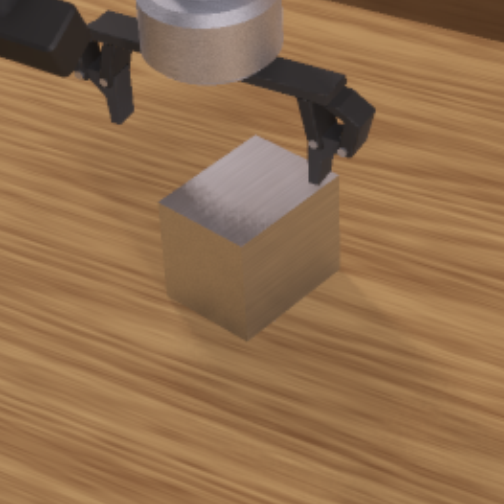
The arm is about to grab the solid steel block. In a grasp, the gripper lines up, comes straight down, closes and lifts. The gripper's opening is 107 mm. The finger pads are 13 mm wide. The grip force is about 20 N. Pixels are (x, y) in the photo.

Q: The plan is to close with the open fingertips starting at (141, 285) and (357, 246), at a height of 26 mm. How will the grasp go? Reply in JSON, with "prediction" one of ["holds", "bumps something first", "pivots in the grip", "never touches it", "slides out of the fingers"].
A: {"prediction": "slides out of the fingers"}
